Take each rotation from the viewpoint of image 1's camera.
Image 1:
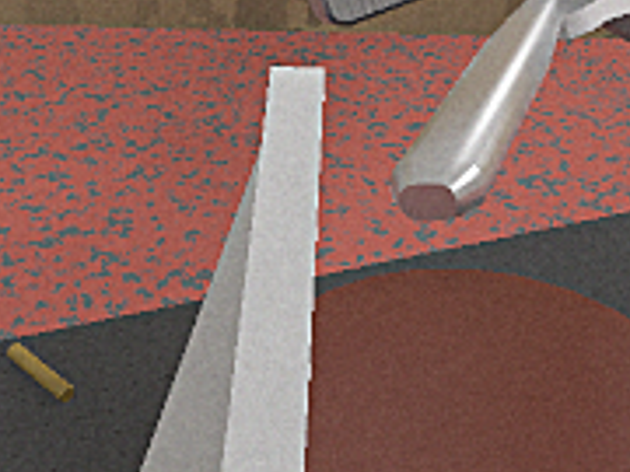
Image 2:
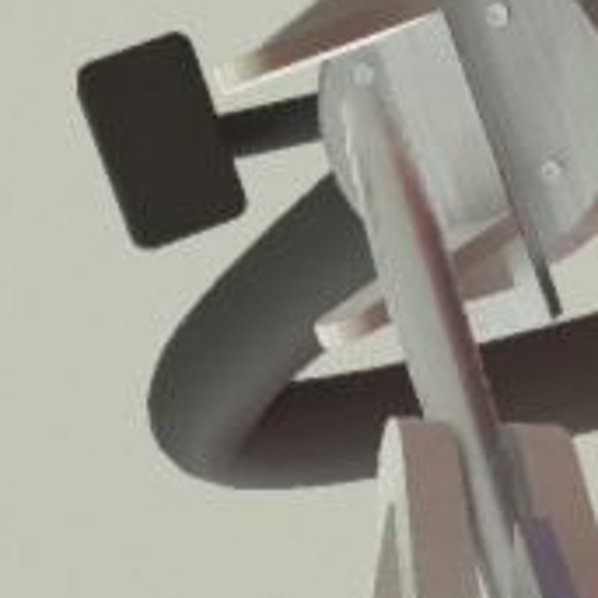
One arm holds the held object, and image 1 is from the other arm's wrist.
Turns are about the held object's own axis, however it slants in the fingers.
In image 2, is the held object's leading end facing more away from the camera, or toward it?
Away
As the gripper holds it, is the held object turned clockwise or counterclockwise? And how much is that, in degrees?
Clockwise, 10 degrees
